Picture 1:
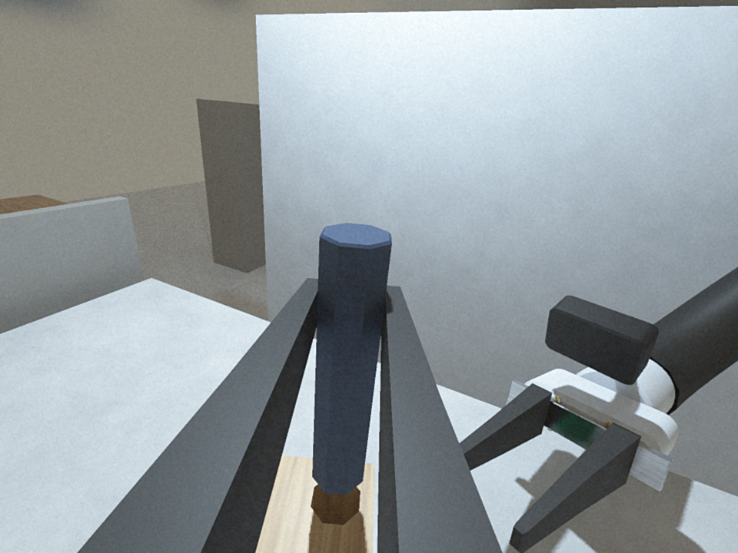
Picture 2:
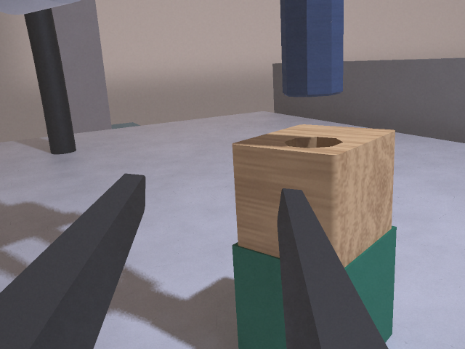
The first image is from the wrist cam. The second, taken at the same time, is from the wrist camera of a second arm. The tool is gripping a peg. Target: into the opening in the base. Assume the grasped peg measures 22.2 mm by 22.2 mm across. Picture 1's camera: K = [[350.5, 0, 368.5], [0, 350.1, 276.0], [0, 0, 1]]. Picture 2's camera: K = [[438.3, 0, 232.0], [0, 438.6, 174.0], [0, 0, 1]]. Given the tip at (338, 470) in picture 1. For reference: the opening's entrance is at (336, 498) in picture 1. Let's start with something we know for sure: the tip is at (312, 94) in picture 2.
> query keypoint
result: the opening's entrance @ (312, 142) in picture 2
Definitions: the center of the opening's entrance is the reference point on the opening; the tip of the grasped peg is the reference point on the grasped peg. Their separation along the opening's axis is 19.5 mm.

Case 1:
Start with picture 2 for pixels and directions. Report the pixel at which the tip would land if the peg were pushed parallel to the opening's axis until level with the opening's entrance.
(312, 142)
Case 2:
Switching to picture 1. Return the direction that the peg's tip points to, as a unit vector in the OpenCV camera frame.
[-0.09, 0.90, 0.42]
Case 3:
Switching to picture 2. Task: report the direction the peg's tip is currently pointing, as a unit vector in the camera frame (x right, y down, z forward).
[0.06, 0.96, 0.26]
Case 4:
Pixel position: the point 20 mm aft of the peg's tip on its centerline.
(311, 42)
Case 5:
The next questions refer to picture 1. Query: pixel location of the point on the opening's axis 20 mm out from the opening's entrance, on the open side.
(338, 470)
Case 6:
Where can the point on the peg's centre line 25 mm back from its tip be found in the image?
(341, 430)
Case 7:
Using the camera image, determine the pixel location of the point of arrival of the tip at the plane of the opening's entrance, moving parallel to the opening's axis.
(336, 498)
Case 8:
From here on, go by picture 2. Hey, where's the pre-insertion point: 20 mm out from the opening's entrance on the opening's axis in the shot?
(312, 92)
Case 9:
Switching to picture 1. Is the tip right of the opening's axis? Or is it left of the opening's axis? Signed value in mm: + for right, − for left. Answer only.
0.2
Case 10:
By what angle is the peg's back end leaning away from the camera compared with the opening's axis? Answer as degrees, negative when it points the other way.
0
